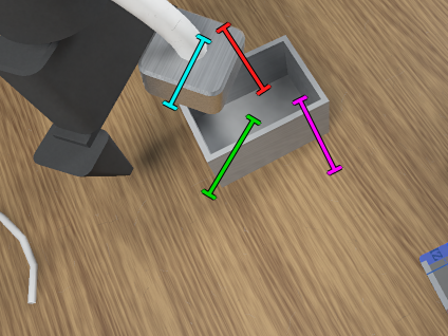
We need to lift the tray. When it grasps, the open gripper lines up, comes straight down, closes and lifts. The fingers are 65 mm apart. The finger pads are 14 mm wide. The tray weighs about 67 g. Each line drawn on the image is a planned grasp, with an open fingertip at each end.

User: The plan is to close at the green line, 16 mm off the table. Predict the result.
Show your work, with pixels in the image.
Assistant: Open fingertips: (208, 194) and (253, 119)
Way in: clear.
The fingers overlap it by 34 mm from their tips.
Width at the pads: 21 mm
Once gripped, the pads press on it about 20° from head-on.
Weight: about 67 g
Center of mass: (254, 113), 50 mm horizontally from the middle of where it's gripped
The pads can hold that.
Answer: It's held firmly, and lifts cleanly.
